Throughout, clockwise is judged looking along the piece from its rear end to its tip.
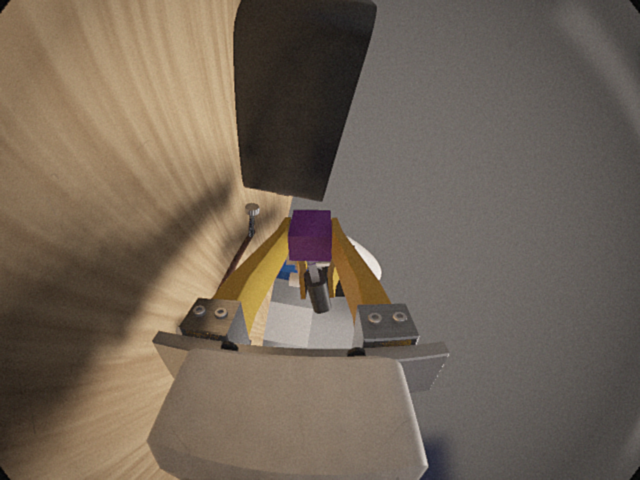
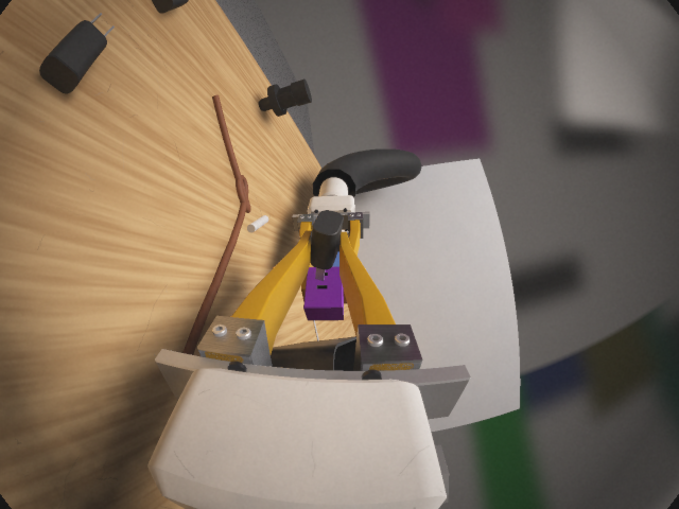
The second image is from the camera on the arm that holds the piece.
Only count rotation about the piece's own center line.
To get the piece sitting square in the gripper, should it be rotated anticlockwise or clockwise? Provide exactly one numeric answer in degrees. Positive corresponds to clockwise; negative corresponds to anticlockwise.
-14
